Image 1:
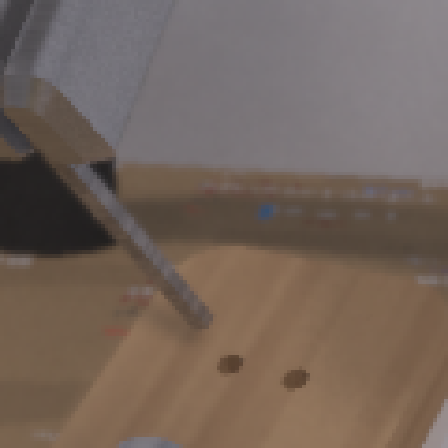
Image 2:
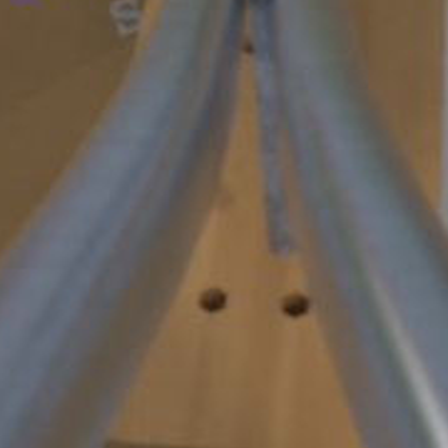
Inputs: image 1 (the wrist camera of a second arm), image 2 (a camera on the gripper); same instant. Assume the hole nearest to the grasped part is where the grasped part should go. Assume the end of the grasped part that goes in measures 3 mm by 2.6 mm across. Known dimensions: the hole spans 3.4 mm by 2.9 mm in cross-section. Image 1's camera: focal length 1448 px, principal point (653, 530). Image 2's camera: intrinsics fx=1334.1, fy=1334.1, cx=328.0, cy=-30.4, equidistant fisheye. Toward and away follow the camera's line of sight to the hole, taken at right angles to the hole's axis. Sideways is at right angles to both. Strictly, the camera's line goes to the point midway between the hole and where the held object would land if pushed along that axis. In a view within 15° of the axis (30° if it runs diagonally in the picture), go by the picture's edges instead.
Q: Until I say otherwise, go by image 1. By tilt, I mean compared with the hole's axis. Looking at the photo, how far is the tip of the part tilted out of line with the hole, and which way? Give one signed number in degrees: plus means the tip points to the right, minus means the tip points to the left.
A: 7°

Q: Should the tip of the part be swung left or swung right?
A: It should be swung left.

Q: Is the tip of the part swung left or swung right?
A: It's swung right.

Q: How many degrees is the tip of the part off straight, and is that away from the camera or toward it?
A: 7°, away from the camera

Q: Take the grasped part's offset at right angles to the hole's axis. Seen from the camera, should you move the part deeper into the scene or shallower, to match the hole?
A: Deeper

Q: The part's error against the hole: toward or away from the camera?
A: Toward
